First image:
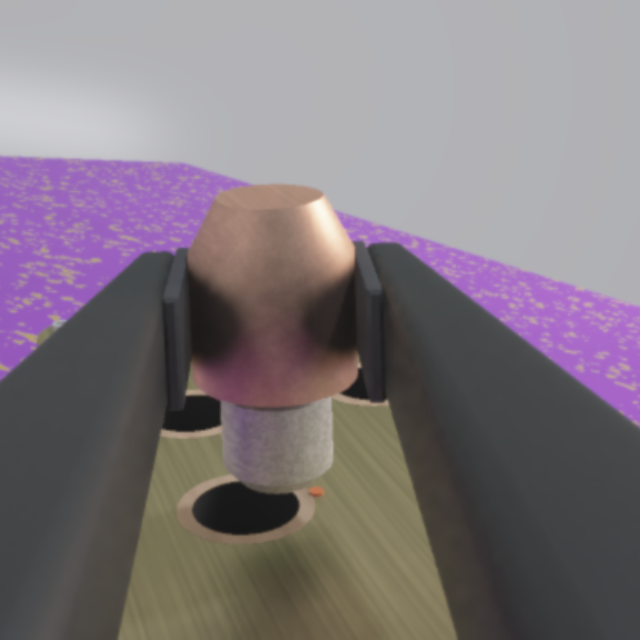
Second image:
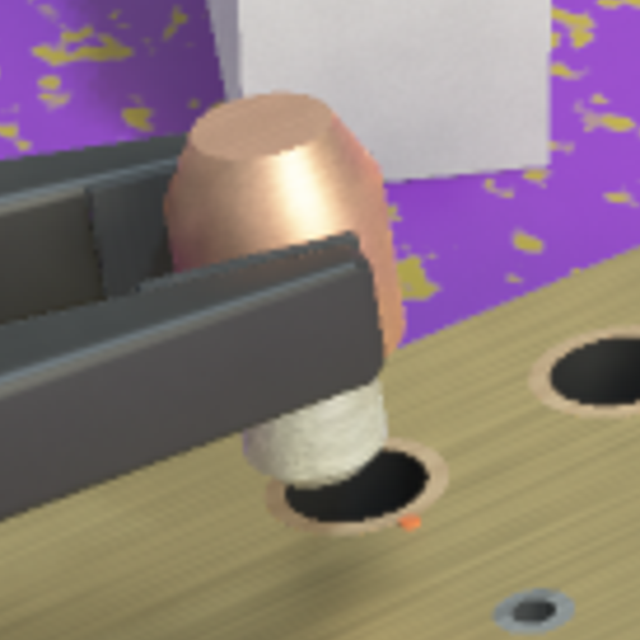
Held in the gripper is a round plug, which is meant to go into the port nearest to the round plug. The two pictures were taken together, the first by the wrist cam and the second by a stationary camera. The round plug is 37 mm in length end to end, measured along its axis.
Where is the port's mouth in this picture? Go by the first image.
(245, 506)

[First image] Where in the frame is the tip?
(278, 474)

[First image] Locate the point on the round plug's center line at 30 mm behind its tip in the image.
(270, 252)

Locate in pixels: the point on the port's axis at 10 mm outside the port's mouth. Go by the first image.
(242, 436)

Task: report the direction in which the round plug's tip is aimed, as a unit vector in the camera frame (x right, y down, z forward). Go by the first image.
[0.03, 0.99, 0.12]

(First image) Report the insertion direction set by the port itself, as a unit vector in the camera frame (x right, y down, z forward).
[0.04, 0.99, 0.12]

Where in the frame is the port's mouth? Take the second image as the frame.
(356, 485)

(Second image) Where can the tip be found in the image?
(318, 459)

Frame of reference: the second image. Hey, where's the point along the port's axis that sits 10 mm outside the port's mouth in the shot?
(342, 399)

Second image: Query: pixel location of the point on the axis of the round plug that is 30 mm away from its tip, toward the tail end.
(272, 193)

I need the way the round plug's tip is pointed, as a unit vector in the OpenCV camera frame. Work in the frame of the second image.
[0.18, 0.89, 0.43]

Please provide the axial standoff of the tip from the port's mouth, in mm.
7 mm

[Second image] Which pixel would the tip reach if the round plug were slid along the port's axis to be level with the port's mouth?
(328, 516)

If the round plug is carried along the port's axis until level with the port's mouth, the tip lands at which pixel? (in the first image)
(280, 521)

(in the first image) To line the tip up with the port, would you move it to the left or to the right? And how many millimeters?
left, 5 mm

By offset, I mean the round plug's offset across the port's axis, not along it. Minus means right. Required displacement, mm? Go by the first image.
5 mm

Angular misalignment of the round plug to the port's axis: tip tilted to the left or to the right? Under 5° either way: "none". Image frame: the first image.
none

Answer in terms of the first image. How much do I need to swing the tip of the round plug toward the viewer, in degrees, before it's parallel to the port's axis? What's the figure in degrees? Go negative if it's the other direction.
0

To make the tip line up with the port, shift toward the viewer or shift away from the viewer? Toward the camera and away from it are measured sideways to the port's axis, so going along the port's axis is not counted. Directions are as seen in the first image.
away

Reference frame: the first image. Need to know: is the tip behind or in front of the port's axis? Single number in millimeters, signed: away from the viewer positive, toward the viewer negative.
-4

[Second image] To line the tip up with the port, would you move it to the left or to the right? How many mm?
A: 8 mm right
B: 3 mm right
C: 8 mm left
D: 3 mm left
B

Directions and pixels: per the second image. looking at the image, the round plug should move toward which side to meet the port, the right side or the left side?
the right side
